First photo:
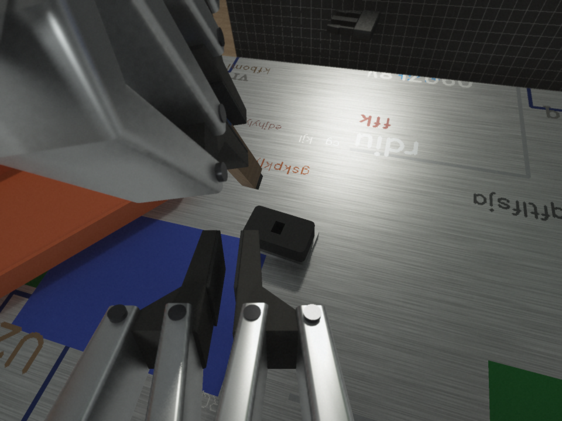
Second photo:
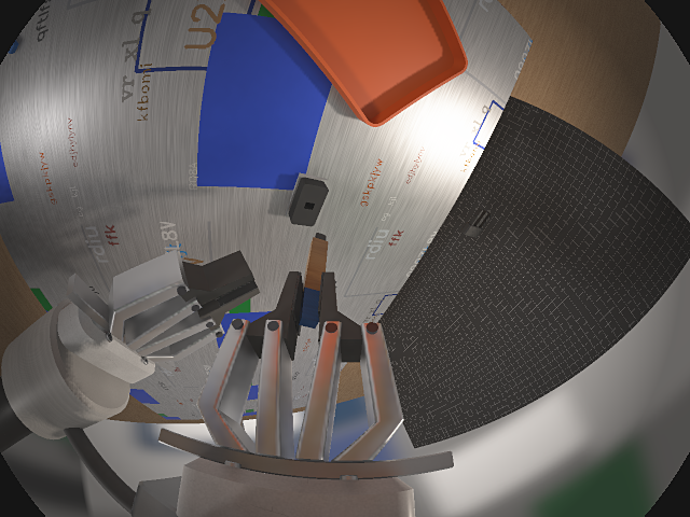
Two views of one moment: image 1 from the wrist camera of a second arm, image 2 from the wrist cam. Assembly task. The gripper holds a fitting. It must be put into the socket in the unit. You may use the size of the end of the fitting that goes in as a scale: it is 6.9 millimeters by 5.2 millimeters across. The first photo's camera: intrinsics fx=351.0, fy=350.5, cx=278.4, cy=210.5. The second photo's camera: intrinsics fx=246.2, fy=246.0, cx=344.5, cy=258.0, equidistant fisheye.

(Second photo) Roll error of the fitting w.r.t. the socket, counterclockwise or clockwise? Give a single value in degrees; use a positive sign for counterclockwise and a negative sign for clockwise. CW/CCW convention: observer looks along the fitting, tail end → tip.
2
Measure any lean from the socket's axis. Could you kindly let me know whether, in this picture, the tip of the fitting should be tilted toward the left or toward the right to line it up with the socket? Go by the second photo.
The tip should be tilted toward the left.
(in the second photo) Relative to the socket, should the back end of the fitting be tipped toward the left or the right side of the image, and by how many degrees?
Toward the right side, 17 degrees
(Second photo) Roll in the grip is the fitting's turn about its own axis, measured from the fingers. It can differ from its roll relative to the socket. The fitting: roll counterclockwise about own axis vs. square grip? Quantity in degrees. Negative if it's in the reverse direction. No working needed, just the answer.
-21
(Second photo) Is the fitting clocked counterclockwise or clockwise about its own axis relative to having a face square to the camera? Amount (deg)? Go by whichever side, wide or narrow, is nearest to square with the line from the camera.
Can't tell exactly from this view: somewhere between 28° clockwise and 8° counterclockwise. I'd look again from closer, or from another side.
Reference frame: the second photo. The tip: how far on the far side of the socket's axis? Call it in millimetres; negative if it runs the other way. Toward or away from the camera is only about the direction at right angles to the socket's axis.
-7
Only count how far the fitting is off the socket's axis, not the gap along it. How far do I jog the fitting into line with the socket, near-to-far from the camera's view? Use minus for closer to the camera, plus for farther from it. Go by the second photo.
+7 mm
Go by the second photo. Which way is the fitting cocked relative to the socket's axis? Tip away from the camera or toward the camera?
Away
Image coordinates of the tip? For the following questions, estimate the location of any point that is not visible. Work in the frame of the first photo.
(257,183)
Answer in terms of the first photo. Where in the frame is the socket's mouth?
(277,227)
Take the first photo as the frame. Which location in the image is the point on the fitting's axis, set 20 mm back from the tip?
(245,168)
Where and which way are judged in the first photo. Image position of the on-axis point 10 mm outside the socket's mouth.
(276,218)
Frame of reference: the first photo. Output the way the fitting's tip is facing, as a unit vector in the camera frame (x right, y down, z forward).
[0.19, 0.24, 0.95]
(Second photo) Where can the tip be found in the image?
(320,235)
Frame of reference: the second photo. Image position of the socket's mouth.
(309,206)
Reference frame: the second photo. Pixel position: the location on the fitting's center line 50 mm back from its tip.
(312,291)
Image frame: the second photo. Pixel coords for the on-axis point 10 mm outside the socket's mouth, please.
(312,212)
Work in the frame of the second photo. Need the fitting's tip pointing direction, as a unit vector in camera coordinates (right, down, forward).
[0.00, -0.63, 0.78]
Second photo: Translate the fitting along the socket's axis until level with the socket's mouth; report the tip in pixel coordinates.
(305,199)
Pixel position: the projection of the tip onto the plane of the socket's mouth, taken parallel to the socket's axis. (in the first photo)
(266,231)
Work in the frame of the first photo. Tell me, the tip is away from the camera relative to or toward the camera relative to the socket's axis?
Toward
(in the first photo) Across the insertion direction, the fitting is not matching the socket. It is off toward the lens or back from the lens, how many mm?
Toward the lens, 2 mm.
